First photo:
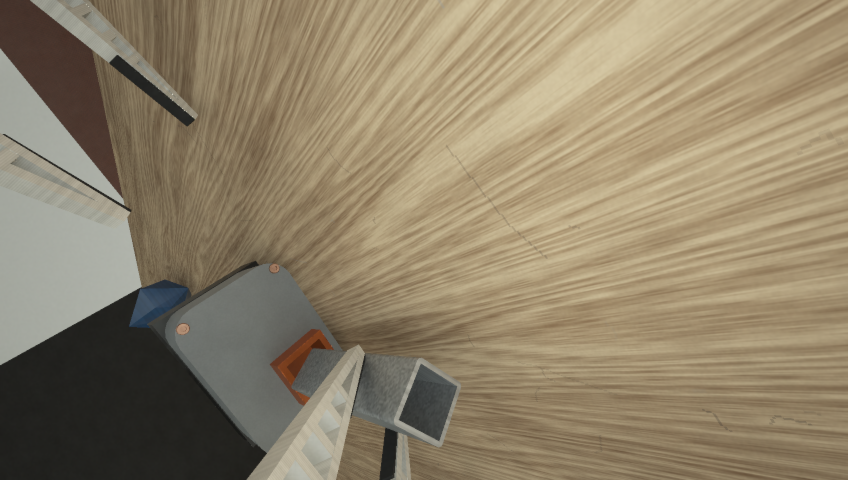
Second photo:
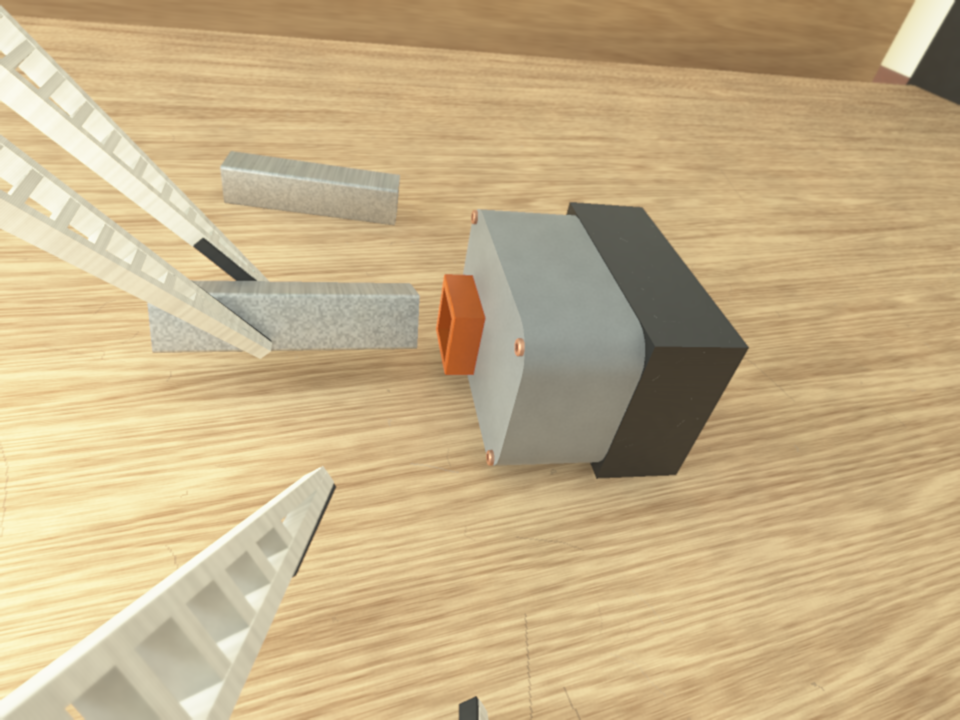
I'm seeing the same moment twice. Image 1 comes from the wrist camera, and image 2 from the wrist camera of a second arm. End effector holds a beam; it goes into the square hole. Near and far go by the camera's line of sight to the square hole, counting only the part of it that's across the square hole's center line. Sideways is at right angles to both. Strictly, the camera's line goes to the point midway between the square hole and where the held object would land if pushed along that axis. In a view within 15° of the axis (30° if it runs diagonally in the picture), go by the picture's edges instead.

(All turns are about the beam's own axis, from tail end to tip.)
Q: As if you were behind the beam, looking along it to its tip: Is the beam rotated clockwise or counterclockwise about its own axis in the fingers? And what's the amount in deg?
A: counterclockwise, 22°

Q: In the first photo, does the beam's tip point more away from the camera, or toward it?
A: away

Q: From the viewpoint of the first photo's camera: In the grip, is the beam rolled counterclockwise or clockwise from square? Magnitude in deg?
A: counterclockwise, 22°
